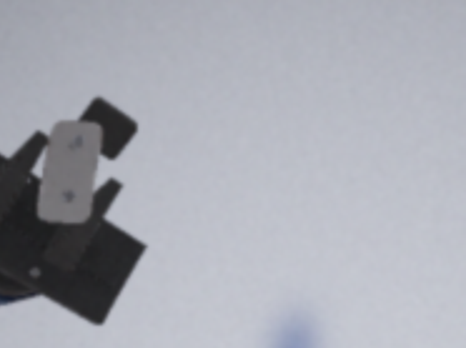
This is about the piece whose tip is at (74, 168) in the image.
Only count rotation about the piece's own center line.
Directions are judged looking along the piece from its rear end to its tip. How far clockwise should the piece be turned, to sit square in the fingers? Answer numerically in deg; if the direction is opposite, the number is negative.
-27
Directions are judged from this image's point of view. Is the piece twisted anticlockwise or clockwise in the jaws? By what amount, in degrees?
anticlockwise, 27 degrees
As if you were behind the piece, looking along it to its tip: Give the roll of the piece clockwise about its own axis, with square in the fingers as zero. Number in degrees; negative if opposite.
27
